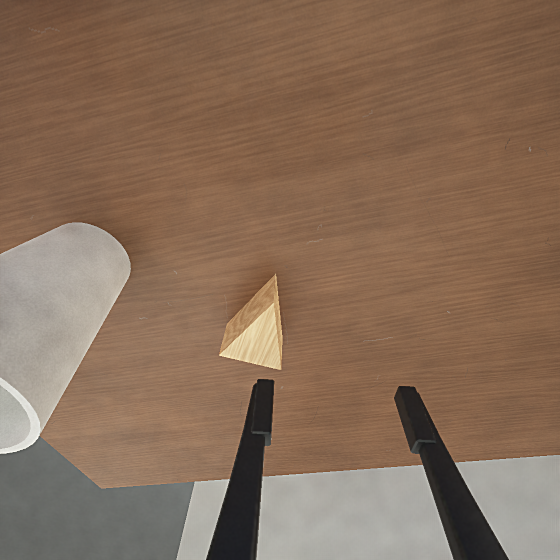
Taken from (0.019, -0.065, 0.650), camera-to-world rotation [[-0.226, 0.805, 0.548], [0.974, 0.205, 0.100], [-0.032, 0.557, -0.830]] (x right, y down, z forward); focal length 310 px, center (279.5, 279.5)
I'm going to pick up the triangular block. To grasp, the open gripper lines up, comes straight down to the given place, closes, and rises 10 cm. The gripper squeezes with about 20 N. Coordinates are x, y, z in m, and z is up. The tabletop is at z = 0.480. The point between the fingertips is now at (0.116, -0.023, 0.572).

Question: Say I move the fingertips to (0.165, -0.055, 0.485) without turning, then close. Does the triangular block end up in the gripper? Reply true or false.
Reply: true

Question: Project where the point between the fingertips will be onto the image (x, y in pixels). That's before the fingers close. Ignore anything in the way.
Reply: (255, 319)
